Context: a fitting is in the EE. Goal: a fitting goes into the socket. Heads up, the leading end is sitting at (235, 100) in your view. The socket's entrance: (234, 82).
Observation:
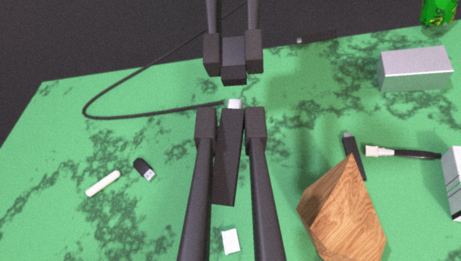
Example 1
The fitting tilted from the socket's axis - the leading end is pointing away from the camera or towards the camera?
Away
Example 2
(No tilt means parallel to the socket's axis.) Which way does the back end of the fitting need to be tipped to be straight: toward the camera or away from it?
The back end needs to be tipped away from the camera.
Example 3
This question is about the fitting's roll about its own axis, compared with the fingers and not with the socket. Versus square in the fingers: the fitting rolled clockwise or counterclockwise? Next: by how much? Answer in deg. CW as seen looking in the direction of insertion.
Unclear from this view: probably between 3° clockwise and 27° counterclockwise. A closer look or another angle would help.
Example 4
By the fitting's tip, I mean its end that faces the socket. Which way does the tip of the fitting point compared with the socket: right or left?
Right
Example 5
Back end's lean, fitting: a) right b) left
b
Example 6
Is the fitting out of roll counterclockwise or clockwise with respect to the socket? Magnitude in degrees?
Unclear from this view: somewhere between 9° clockwise and 22° counterclockwise. A closer look or another angle would help.
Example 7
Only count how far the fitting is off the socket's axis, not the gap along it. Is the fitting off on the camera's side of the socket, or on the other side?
the camera's side
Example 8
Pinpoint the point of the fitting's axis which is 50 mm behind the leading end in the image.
(222, 194)
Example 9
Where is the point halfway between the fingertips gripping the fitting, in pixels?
(230, 117)
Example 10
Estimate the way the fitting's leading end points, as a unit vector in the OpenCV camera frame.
[0.13, -0.94, 0.32]
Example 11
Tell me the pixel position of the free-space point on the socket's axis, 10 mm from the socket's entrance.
(234, 99)
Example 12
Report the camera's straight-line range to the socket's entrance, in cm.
14.7 cm
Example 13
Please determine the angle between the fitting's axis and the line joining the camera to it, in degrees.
64°
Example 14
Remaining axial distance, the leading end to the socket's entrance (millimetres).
12.1 mm
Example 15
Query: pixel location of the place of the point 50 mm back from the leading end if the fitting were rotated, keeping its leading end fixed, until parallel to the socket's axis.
(236, 195)
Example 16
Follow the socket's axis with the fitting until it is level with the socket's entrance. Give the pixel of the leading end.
(235, 80)
